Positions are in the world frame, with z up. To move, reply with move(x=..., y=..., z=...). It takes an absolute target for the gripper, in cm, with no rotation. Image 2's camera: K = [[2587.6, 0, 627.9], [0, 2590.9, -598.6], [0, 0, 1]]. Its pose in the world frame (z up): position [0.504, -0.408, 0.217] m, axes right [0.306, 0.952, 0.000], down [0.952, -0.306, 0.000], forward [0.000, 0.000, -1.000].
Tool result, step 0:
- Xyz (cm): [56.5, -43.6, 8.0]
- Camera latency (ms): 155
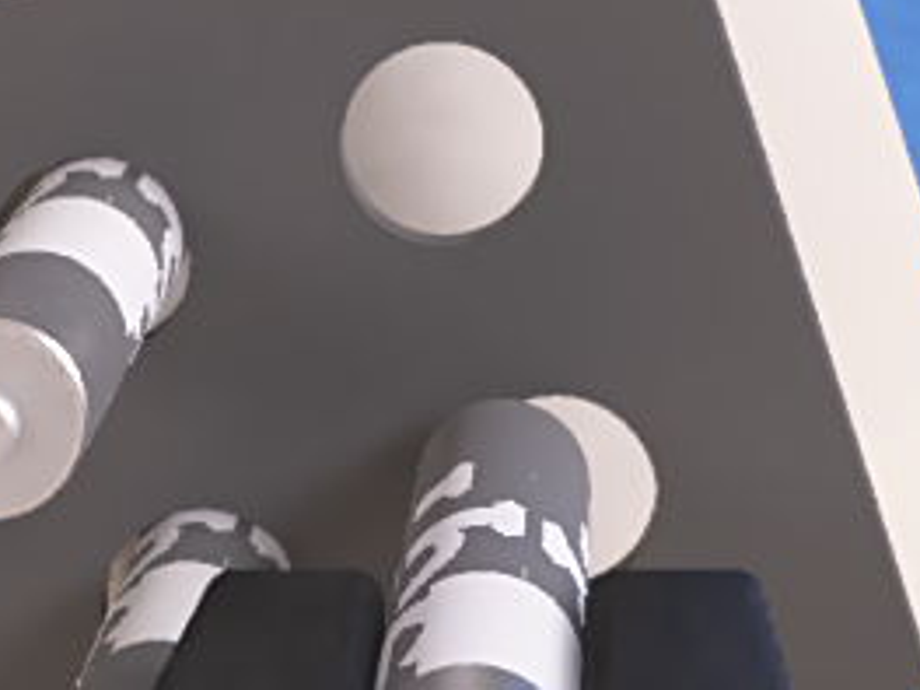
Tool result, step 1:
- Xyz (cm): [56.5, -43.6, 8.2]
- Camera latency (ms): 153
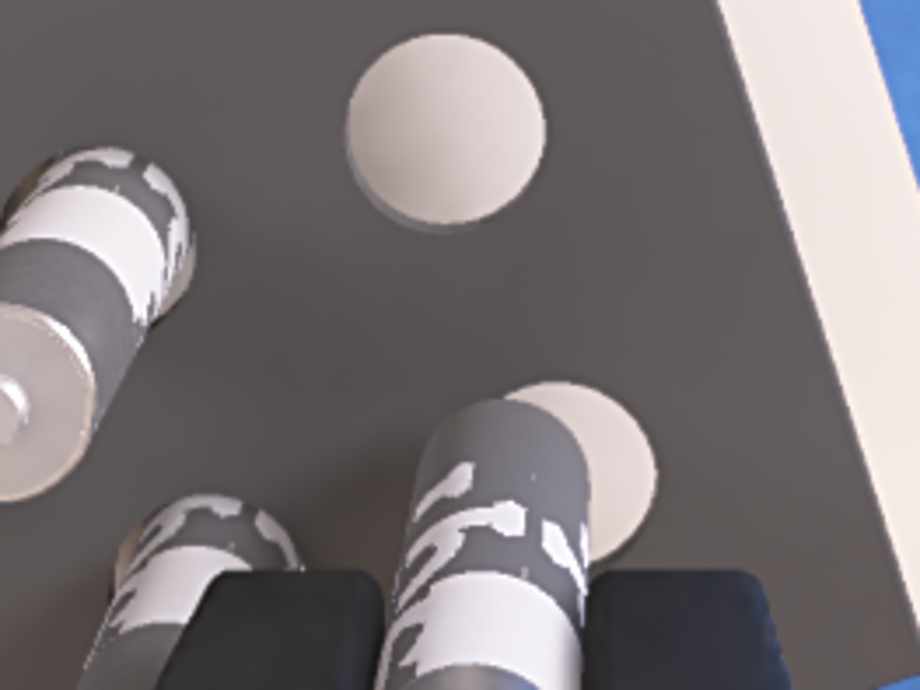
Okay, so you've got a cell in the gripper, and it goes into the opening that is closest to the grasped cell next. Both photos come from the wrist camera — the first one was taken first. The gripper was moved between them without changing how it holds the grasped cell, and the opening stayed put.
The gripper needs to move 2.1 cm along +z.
move(x=56.5, y=-43.6, z=10.3)

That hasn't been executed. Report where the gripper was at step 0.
[56.5, -43.6, 8.0]

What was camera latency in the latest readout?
153 ms

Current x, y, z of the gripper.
[56.5, -43.6, 8.2]
